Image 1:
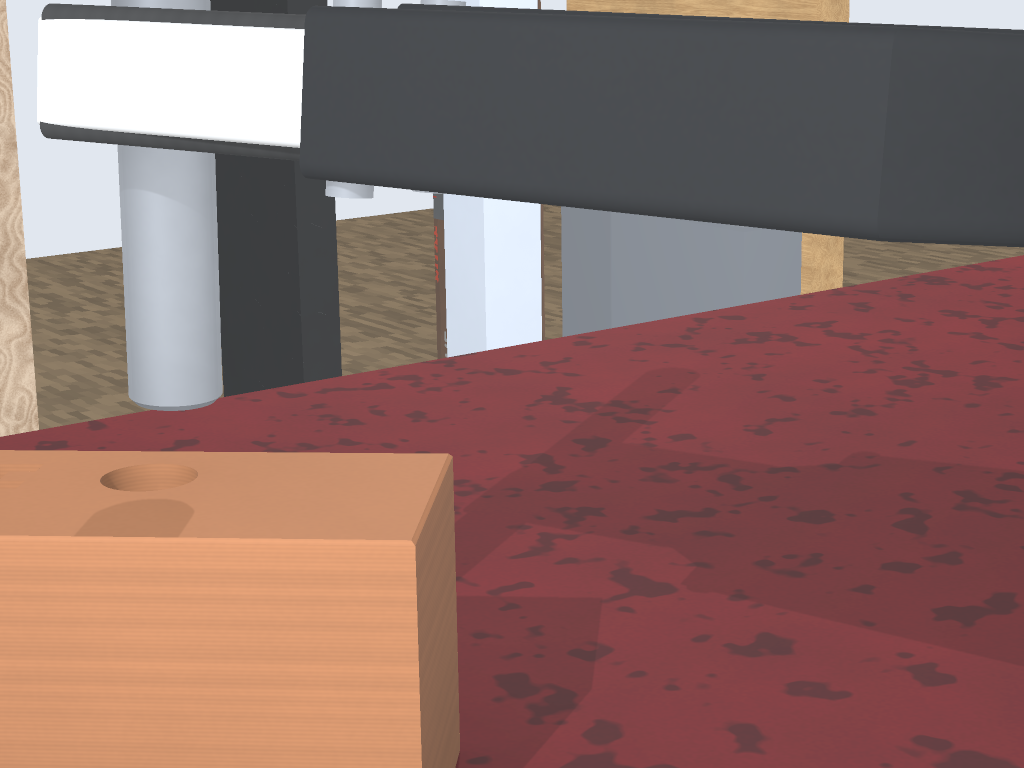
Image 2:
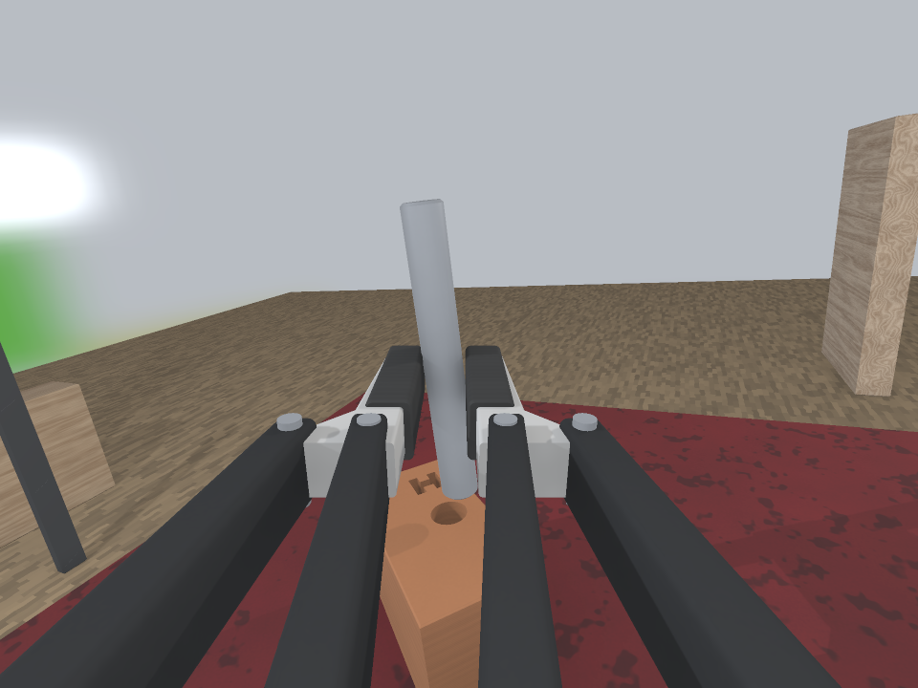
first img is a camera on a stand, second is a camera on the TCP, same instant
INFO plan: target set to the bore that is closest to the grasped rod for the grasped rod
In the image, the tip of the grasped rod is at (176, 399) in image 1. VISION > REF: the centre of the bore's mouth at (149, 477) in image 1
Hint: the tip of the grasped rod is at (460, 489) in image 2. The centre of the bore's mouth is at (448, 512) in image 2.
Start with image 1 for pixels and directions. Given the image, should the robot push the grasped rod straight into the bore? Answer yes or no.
No. Shift the grasped rod 3.8 mm left and 2.8 mm closer to the camera. Then push it straight in.

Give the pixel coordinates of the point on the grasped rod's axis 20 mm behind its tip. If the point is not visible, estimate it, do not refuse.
(169, 238)

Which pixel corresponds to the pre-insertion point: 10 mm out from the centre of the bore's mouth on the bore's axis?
(144, 397)

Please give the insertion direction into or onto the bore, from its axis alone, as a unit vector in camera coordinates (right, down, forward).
[0.02, 0.97, 0.24]

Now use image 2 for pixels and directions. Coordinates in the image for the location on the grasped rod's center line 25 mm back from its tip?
(450, 418)

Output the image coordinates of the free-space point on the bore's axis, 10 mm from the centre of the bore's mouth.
(445, 485)

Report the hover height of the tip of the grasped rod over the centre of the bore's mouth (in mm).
8.8

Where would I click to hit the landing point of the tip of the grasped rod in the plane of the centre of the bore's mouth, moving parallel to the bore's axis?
(463, 513)

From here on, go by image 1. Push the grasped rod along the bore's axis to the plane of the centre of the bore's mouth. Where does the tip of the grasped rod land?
(180, 468)

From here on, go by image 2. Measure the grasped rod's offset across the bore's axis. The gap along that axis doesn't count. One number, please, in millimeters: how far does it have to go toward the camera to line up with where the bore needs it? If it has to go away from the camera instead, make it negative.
-1.4 mm

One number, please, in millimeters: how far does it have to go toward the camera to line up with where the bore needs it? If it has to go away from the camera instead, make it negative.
-1.4 mm

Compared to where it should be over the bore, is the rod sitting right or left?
right

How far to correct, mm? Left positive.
4.4 mm
